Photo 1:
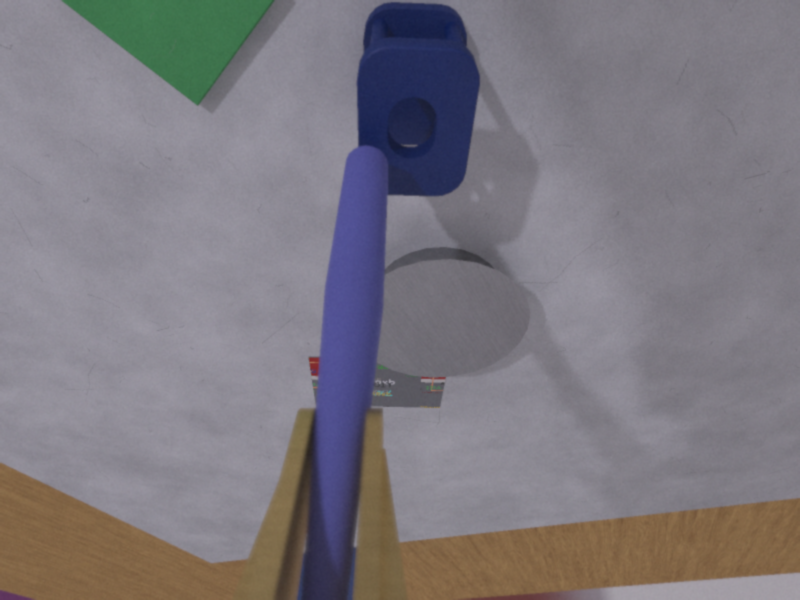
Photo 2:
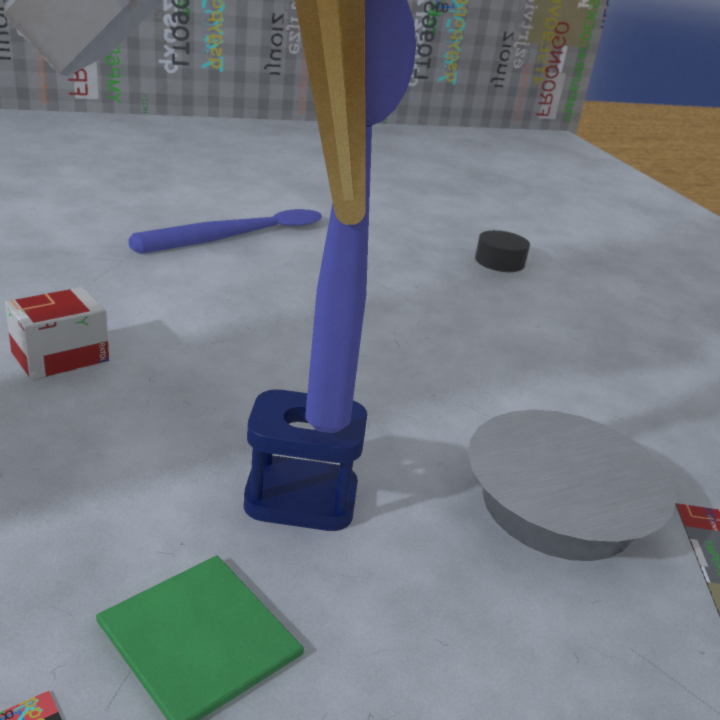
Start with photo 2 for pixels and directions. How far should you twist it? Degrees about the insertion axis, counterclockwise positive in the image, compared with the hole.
-2
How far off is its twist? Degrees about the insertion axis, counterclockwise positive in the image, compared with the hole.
+2
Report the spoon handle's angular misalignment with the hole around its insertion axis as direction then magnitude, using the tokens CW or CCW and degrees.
CCW 2
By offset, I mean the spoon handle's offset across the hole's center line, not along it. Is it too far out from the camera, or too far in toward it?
Too far in toward the camera, 13.4 mm.
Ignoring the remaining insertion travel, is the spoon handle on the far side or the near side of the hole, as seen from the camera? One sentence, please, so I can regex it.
It is on the near side.
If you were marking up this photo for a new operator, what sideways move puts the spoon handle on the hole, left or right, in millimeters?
Left, 7.8 mm
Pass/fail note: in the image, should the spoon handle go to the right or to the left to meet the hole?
To the left
